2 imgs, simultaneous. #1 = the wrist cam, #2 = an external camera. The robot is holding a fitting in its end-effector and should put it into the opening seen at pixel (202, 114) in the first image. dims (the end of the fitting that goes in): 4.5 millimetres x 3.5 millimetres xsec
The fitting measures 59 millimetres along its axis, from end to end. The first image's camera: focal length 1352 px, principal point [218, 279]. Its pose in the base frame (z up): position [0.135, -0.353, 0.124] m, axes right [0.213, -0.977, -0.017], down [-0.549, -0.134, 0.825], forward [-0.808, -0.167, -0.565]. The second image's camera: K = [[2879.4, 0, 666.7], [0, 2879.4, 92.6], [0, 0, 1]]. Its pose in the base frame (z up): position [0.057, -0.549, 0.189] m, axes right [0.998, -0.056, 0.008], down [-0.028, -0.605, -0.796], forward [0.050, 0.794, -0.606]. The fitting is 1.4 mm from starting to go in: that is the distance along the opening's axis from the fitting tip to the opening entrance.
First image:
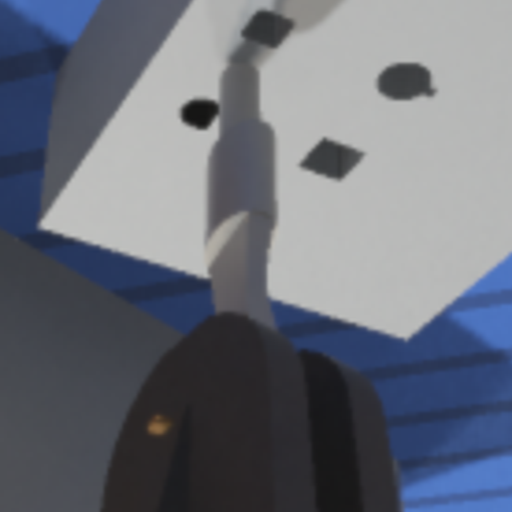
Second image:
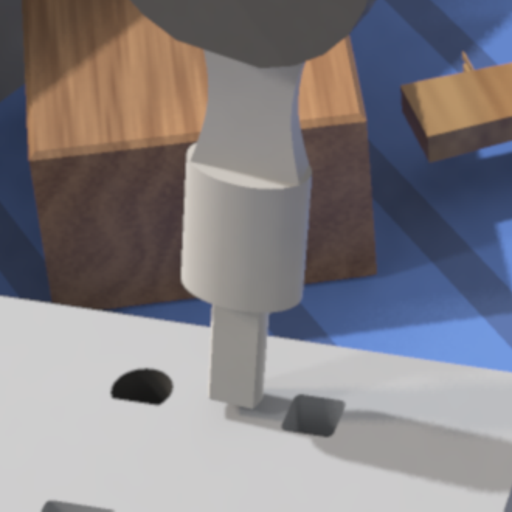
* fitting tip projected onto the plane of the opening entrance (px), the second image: [236, 407]
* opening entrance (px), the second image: [141, 389]
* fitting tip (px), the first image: [241, 78]
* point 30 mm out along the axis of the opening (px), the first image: [195, 348]
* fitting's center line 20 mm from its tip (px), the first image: [240, 215]
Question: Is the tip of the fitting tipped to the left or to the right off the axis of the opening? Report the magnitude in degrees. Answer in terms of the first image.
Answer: 0°
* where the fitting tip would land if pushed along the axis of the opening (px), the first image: [241, 68]
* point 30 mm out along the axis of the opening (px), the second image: [101, 99]
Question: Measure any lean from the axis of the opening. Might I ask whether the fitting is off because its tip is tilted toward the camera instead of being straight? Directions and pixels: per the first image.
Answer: No
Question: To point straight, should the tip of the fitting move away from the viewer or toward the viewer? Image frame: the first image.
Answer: toward
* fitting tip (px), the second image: [235, 394]
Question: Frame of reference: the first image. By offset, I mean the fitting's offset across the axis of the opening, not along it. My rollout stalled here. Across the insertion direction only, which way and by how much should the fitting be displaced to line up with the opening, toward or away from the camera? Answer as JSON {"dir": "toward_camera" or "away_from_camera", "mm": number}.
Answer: {"dir": "away_from_camera", "mm": 7.3}
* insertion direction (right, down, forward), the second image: [-0.01, 0.80, 0.61]
